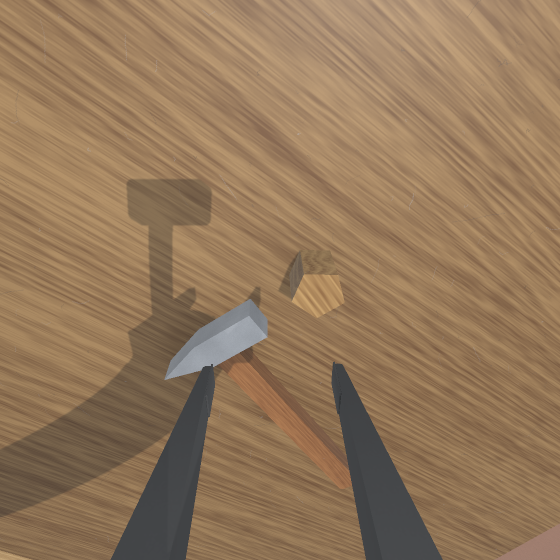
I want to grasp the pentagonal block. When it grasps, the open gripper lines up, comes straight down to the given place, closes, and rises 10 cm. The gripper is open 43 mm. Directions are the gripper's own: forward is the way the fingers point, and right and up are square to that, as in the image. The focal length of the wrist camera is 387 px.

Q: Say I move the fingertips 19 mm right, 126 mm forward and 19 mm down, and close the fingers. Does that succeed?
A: No
